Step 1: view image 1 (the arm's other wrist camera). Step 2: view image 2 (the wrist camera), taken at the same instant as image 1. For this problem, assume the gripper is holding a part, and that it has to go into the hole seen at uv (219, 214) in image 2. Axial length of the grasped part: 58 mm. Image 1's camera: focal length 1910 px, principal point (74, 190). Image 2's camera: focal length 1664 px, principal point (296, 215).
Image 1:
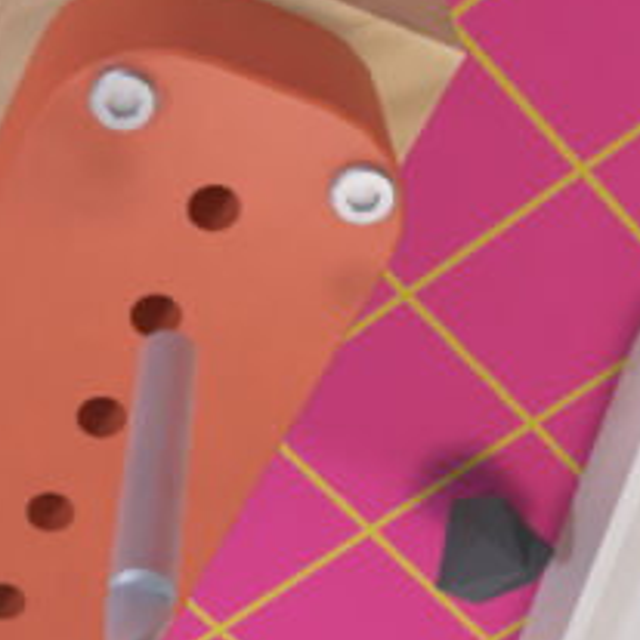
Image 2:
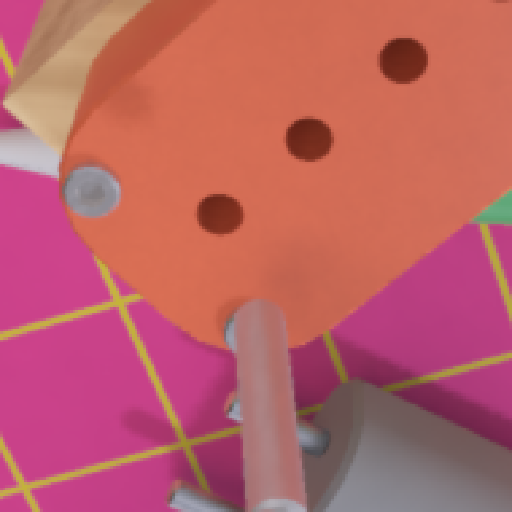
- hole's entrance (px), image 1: (213, 208)
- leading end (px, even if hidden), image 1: (169, 350)
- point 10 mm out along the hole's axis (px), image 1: (219, 273)
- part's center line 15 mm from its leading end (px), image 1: (154, 482)
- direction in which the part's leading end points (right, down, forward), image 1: [0.11, -0.51, 0.86]
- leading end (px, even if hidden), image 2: (259, 318)
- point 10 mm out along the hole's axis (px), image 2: (212, 270)
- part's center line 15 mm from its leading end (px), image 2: (269, 427)
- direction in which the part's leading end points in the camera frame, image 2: [-0.07, -0.49, 0.87]
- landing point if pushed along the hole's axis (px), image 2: (267, 213)
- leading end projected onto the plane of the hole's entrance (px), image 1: (164, 228)
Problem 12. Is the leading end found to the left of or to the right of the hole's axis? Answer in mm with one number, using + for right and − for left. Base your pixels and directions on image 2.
4.3
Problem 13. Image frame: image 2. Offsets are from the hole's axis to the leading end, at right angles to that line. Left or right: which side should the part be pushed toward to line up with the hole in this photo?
left
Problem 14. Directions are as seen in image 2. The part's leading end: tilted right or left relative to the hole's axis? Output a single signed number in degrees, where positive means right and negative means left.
-5
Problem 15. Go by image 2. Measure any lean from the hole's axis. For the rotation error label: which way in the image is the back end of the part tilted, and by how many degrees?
Right, 5°
